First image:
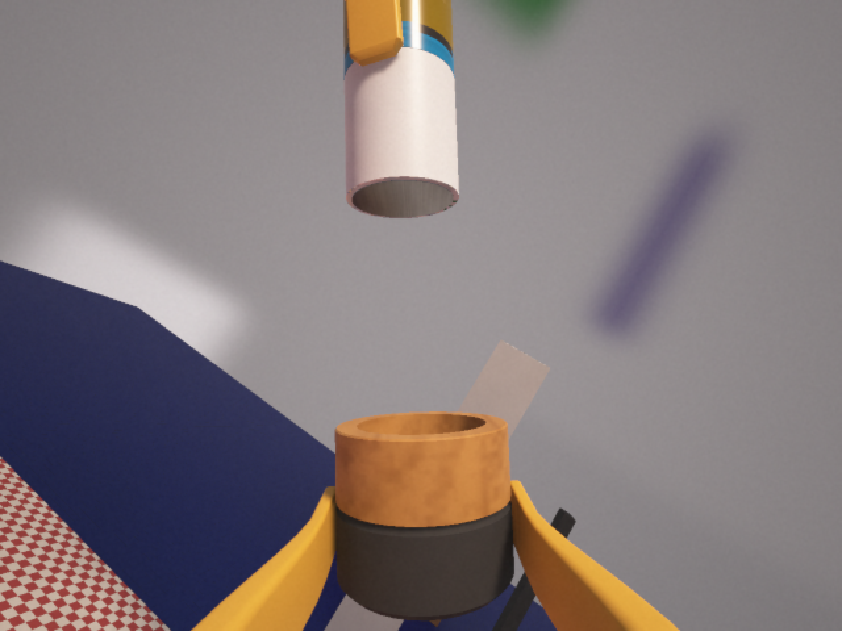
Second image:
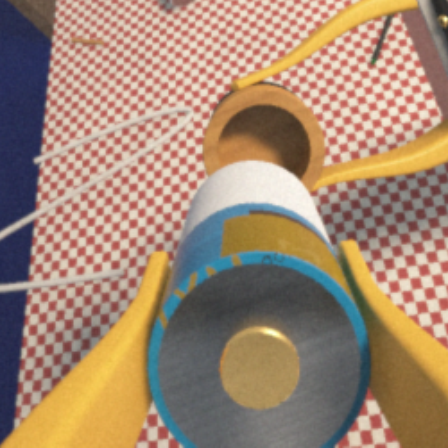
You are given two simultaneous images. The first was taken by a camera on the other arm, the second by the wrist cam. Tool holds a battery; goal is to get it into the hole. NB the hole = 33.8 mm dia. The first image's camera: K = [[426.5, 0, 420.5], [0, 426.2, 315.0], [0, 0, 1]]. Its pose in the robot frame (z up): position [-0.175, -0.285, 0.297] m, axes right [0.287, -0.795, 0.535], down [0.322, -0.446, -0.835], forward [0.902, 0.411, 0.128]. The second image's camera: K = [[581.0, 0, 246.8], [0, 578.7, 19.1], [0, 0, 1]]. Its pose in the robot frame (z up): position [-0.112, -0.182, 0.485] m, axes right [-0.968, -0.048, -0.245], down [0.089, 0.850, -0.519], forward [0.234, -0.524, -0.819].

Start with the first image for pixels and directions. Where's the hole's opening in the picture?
[421, 422]
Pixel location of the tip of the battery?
[402, 201]
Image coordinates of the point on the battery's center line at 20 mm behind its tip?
[401, 136]
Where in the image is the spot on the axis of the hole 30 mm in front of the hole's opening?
[417, 309]
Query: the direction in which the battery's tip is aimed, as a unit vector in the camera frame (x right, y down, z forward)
[0.03, 1.00, -0.09]
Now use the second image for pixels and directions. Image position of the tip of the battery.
[252, 225]
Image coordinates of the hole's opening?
[264, 150]
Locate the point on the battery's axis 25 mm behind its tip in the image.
[254, 266]
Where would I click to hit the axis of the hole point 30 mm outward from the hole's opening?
[267, 170]
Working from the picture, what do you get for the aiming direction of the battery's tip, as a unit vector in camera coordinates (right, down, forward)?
[-0.01, 0.02, 1.00]
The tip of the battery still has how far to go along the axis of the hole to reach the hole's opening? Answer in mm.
63 mm
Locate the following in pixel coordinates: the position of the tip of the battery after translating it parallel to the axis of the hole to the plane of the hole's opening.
[248, 167]
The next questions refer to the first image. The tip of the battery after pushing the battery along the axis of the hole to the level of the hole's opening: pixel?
[408, 419]
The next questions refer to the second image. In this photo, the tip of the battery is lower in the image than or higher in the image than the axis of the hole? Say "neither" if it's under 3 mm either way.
lower
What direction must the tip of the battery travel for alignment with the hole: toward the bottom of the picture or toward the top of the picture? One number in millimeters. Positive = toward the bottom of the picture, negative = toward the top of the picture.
-6
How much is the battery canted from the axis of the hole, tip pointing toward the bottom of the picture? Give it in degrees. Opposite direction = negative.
0.0
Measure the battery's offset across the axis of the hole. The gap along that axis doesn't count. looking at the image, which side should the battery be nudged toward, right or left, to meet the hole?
right
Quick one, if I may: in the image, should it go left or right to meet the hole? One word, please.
right
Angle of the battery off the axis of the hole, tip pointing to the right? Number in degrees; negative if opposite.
0.0
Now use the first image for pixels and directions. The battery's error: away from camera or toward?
Away from the camera.
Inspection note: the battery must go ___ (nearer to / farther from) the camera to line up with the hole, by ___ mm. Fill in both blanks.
Nearer to, 7 mm
